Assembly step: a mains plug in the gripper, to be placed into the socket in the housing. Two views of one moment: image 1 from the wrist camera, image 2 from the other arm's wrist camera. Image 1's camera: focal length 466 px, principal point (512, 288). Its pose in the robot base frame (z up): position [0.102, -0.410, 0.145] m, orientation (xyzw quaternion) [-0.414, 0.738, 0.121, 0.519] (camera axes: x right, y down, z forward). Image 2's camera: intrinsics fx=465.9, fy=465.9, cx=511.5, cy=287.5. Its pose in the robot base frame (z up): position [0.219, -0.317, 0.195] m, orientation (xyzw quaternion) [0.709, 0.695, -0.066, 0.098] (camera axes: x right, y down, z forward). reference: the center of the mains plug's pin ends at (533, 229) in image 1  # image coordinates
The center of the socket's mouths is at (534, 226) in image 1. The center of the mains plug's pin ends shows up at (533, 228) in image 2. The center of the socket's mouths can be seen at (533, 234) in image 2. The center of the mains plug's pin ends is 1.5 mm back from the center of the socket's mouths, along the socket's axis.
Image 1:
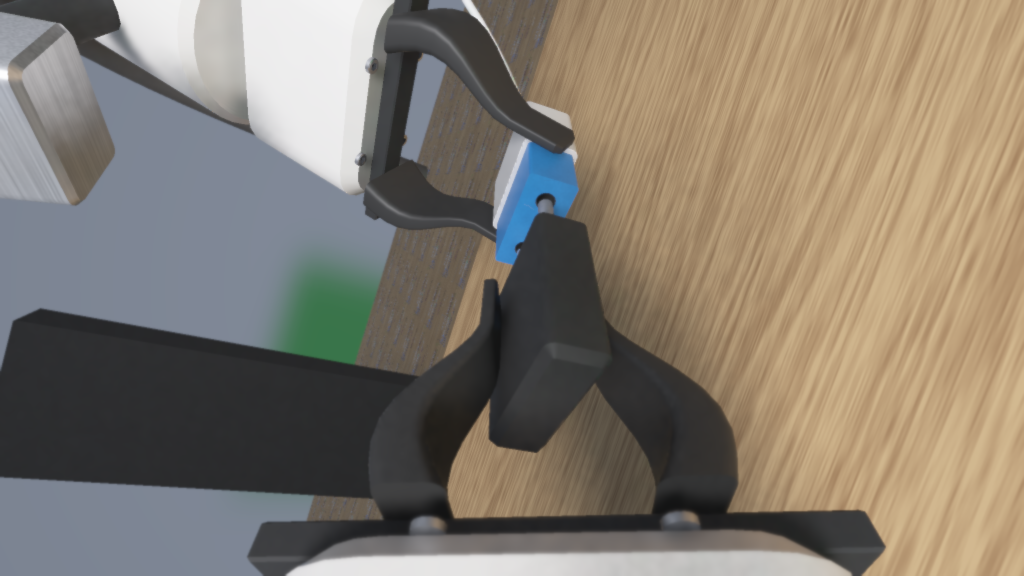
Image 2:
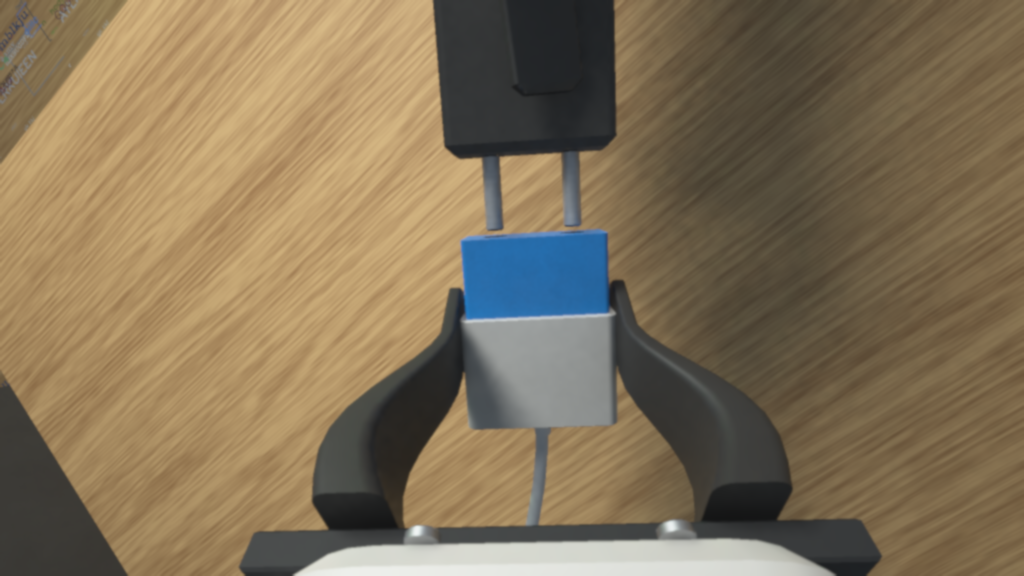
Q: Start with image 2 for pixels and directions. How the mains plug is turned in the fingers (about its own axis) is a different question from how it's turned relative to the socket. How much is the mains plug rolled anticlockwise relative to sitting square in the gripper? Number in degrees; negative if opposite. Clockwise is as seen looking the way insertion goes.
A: -23

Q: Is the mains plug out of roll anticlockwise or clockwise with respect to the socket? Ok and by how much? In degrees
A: 0 degrees
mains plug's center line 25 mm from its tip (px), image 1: (537, 285)
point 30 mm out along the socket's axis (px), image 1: (537, 294)
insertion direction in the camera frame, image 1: [0.01, -0.69, 0.72]
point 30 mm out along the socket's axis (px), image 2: (527, 106)
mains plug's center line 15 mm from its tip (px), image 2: (530, 165)
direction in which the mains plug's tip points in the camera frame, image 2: [0.06, 0.98, 0.17]
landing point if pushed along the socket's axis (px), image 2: (534, 234)
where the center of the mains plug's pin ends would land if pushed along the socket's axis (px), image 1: (533, 226)
